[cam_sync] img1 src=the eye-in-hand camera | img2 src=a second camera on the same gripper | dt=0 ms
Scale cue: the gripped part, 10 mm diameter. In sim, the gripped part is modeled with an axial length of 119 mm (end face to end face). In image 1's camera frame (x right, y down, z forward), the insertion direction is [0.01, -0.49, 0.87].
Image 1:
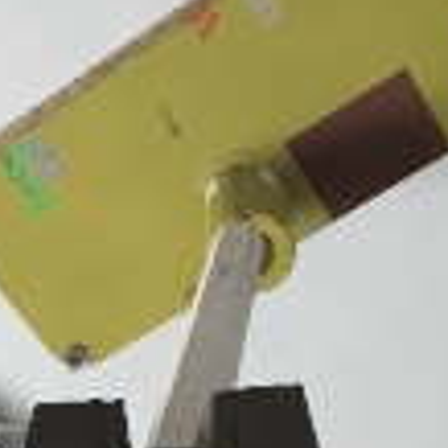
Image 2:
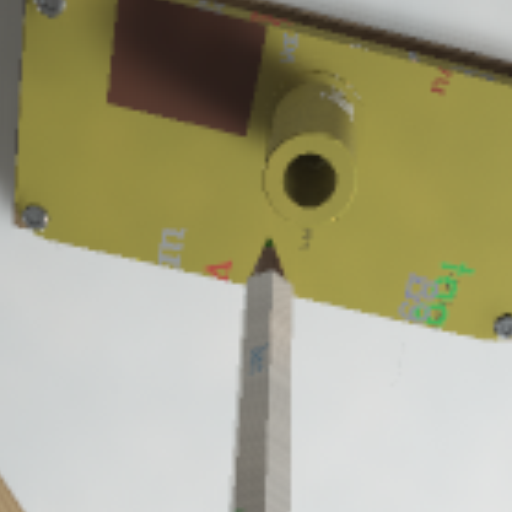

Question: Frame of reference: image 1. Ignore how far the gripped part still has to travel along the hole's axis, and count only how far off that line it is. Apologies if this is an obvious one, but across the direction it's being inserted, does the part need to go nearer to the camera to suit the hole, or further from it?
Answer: further

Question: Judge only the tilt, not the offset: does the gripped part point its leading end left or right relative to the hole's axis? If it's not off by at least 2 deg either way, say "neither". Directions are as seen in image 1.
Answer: right

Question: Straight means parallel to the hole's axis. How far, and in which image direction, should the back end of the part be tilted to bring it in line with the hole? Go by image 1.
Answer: 7° to the right

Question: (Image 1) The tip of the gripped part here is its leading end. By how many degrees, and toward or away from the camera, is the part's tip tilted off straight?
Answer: 5 degrees, away from the camera.

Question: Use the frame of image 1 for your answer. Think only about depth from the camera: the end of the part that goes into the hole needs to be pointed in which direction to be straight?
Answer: Toward the camera
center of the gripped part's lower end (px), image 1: [247, 213]
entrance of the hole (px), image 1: [251, 254]
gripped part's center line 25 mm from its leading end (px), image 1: [236, 253]
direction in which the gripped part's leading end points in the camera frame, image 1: [0.14, -0.43, 0.89]
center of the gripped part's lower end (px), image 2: [269, 240]
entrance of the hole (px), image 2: [309, 181]
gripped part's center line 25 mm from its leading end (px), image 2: [266, 311]
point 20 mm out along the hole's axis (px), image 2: [306, 219]
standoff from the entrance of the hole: 6.9 mm
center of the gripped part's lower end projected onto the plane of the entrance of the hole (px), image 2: [271, 226]
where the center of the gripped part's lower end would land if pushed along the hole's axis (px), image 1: [245, 201]

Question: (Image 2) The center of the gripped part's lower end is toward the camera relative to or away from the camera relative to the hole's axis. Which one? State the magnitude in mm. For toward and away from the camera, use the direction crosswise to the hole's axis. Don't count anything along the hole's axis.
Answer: 10.4 mm away
